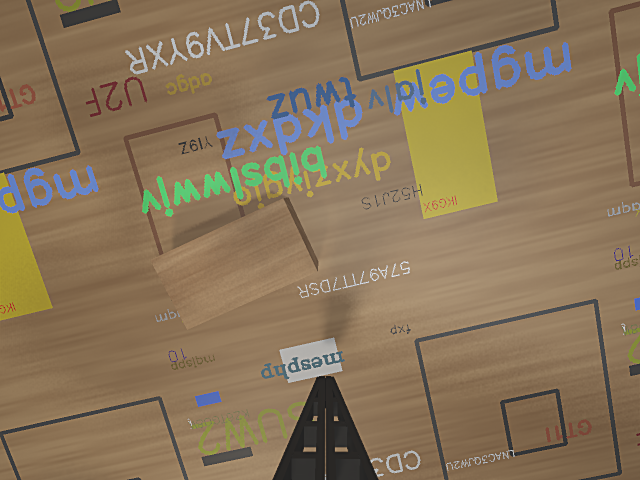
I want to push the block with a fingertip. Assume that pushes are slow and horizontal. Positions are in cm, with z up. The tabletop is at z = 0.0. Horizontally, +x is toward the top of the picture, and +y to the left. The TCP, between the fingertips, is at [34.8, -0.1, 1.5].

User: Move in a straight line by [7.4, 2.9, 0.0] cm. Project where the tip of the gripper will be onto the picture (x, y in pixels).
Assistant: [259, 220]

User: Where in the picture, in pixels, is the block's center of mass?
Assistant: [239, 260]

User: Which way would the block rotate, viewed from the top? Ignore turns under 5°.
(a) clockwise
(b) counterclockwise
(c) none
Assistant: b

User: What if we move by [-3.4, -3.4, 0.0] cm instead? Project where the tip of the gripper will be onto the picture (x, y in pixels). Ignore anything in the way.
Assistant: [396, 448]

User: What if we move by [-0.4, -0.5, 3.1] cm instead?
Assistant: [338, 435]
